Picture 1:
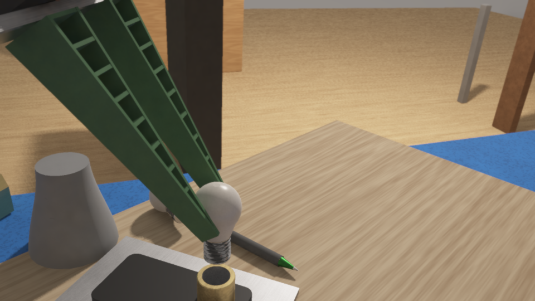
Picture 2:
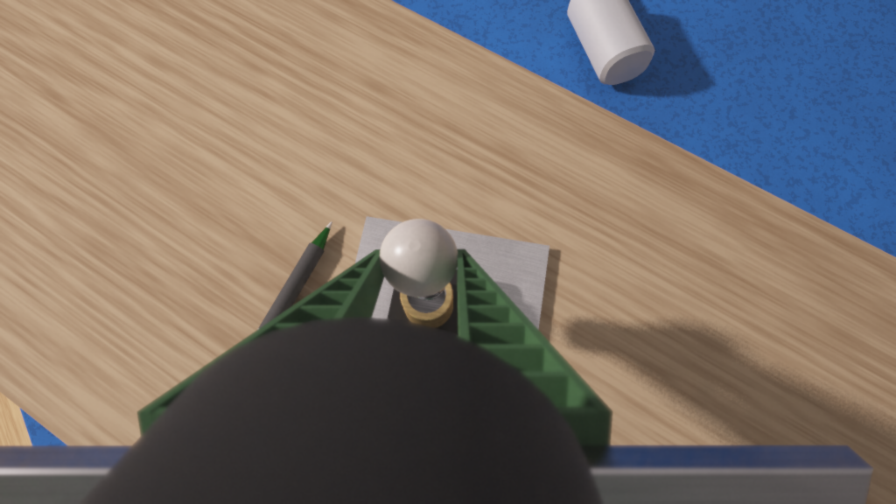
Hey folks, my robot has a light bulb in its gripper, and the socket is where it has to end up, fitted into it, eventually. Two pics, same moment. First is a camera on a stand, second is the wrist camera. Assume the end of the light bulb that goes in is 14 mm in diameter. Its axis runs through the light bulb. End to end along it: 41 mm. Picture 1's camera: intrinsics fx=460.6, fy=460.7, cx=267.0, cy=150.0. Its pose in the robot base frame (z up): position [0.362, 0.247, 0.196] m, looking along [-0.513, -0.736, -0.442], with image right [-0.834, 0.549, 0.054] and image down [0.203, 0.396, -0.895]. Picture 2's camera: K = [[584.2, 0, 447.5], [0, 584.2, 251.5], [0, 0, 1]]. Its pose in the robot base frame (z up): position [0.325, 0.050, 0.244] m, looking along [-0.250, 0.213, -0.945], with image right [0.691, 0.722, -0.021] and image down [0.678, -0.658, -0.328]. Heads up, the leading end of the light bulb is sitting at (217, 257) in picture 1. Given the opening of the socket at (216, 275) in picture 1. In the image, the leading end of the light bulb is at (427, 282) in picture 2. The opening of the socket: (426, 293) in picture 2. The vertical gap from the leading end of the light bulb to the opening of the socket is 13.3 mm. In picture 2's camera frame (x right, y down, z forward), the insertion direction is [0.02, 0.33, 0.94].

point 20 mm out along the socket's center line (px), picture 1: (216, 244)
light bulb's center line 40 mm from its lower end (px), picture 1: (216, 187)
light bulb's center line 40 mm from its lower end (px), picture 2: (415, 247)
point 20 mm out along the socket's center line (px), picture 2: (423, 278)
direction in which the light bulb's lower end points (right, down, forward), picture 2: [0.06, 0.31, 0.95]
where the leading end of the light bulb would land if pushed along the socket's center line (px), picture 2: (429, 291)
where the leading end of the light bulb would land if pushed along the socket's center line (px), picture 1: (217, 277)
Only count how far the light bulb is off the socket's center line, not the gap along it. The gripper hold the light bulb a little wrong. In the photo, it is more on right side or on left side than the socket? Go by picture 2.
Right side
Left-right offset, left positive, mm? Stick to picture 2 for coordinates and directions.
-1.3 mm
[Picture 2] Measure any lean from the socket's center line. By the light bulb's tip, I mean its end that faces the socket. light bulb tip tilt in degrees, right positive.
2
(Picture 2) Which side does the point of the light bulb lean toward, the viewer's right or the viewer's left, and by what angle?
The viewer's right, 2°
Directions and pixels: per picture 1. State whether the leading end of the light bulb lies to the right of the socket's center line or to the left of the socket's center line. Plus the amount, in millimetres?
right, 0.5 mm
